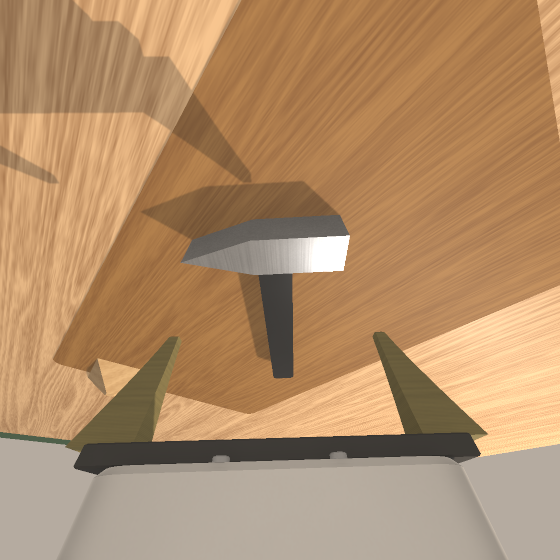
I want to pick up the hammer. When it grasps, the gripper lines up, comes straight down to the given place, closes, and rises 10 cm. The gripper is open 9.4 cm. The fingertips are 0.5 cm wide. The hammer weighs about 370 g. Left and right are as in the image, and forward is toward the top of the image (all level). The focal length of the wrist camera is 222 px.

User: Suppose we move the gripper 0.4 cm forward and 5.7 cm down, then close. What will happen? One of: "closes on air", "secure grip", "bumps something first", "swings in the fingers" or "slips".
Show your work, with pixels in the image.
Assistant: Open fingertips: (205, 260) and (346, 257)
Their height above the table: 0.7 cm
Way in: clear.
The fingers overlap it by 1.7 cm from their tips.
Width at the pads: 2.1 cm
Once gripped, the pads press on it head-on.
Weight: about 370 g
Center of mass: (279, 257), 0.6 cm horizontally from the middle of where it's gripped
The pads can hold that.
Answer: secure grip
